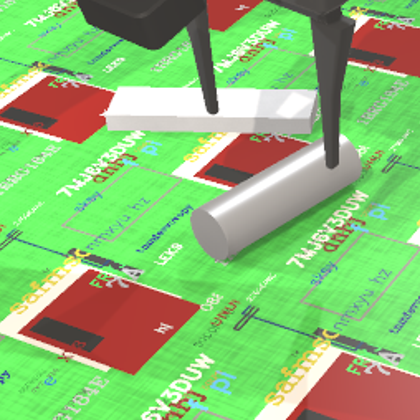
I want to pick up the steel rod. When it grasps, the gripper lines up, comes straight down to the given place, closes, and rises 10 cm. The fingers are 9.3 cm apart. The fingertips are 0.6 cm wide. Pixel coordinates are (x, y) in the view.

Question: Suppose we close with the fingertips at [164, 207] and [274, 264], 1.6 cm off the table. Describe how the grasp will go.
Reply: It swings in the fingers, since they grip too far from its center of mass.
